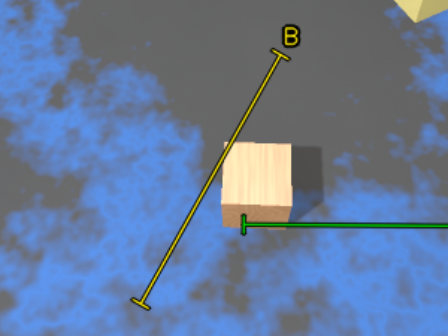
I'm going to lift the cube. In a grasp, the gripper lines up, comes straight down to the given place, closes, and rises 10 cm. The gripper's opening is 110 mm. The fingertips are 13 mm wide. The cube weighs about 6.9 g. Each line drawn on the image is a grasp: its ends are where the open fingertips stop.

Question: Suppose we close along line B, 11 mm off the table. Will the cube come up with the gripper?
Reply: No
